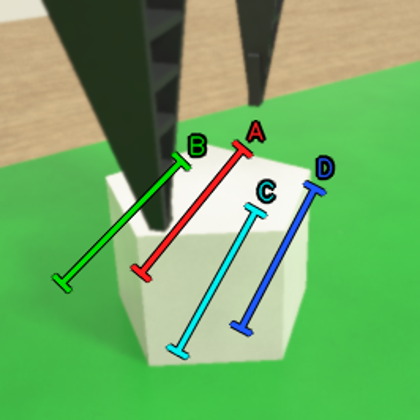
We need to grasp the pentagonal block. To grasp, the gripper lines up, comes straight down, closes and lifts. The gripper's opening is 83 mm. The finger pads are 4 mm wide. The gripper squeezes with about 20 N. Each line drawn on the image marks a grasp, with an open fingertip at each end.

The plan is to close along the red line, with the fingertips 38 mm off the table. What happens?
It's held firmly, and lifts cleanly.
